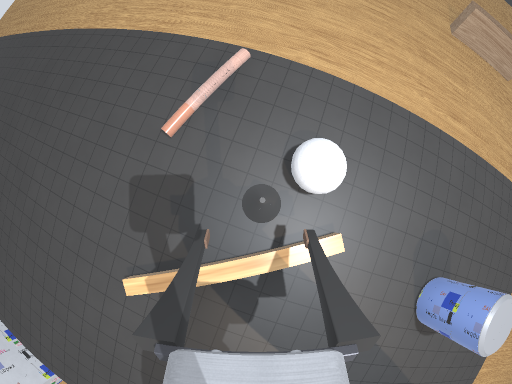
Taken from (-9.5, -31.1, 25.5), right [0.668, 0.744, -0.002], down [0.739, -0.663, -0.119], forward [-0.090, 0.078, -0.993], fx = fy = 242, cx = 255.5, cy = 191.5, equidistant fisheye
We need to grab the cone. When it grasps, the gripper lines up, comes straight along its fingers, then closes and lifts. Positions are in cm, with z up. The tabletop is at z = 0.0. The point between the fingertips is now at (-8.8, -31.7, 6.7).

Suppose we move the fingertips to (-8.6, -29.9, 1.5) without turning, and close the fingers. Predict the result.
The fingers miss it, and close on air.
